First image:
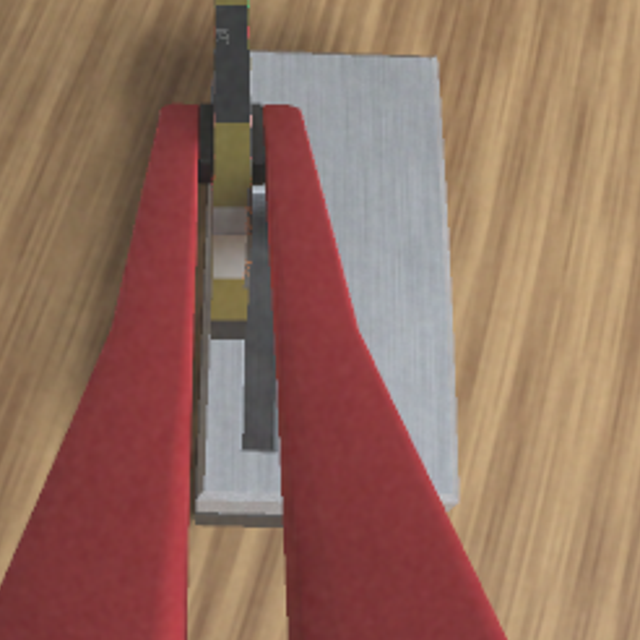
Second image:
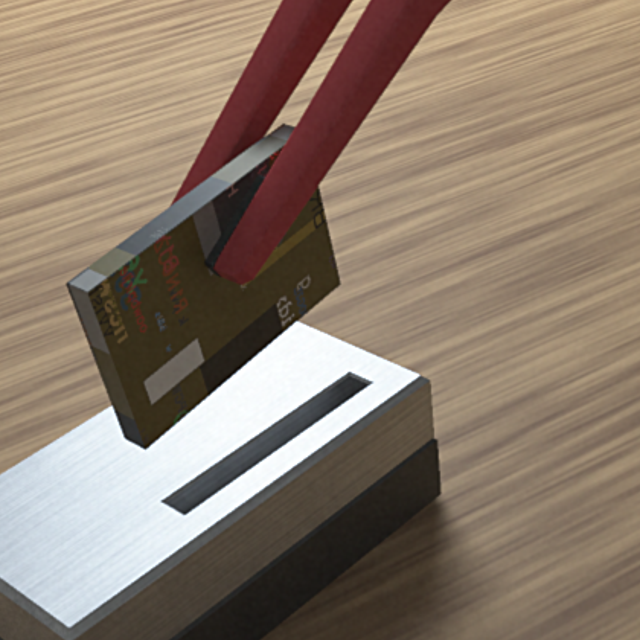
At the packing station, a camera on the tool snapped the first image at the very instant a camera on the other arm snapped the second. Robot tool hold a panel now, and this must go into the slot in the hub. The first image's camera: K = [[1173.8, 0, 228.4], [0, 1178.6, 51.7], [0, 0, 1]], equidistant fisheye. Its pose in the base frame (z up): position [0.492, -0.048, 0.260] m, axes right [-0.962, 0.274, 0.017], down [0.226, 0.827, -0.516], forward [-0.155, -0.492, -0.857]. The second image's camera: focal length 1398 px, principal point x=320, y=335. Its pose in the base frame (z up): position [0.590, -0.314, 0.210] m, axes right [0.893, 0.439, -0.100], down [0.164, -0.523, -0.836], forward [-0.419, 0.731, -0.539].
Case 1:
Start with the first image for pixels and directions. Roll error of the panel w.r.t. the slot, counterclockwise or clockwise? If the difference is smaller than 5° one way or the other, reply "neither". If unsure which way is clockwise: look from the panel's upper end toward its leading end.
neither
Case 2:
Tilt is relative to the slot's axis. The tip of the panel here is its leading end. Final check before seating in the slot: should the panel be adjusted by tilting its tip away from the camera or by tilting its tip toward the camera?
It should be adjusted by tilting its tip 8° away from the camera.
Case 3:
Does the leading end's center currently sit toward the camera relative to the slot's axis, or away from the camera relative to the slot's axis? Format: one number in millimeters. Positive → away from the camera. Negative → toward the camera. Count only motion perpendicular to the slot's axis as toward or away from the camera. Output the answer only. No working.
11.1
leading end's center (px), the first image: x=228, y=203
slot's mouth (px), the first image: x=261, y=316
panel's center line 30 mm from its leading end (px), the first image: x=231, y=105
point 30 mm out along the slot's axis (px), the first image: x=268, y=263
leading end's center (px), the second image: x=238, y=358
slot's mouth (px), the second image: x=272, y=439
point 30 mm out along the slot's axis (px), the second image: x=254, y=318
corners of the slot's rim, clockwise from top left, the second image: x=164, y=500, x=349, y=373, x=370, y=382, x=184, y=513
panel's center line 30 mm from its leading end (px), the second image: x=199, y=230
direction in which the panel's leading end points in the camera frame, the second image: [0.19, 0.77, 0.61]
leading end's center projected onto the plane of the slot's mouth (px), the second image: x=257, y=480
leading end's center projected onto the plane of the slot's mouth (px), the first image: x=225, y=261
